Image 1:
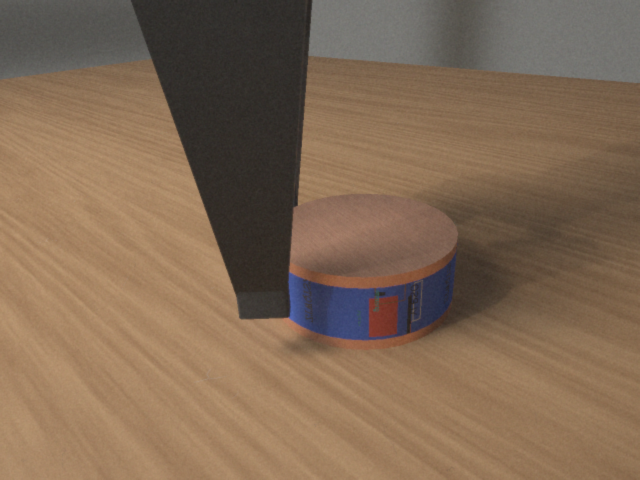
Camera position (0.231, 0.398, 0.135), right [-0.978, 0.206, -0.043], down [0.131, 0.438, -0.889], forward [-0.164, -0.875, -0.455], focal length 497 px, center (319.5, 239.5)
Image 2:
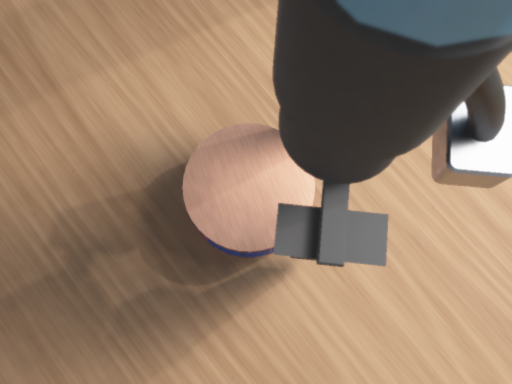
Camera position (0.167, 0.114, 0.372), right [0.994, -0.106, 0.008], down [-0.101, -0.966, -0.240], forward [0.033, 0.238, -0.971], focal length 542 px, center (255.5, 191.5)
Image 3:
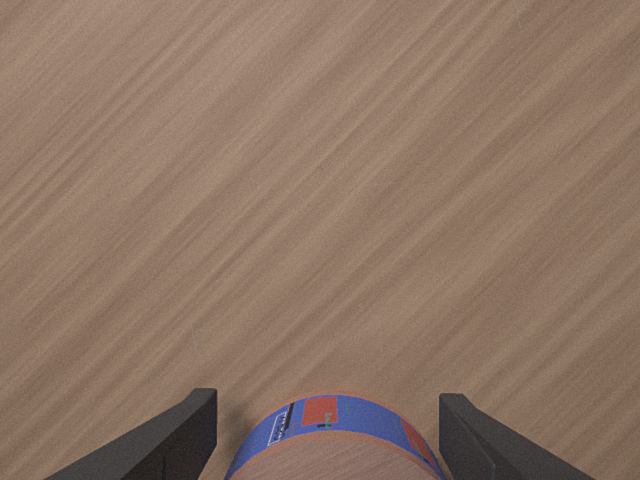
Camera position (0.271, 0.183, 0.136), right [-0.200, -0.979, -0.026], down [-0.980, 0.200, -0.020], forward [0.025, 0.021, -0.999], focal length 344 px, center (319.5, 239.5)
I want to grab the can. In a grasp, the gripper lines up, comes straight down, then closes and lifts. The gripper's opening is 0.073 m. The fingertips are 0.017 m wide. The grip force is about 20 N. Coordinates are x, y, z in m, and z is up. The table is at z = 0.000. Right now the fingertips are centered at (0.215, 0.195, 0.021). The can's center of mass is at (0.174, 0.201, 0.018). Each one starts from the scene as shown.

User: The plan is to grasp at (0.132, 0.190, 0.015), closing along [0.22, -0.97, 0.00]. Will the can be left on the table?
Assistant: Yes.

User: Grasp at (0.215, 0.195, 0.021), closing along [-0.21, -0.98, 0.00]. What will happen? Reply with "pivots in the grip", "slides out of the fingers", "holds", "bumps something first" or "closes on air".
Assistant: slides out of the fingers
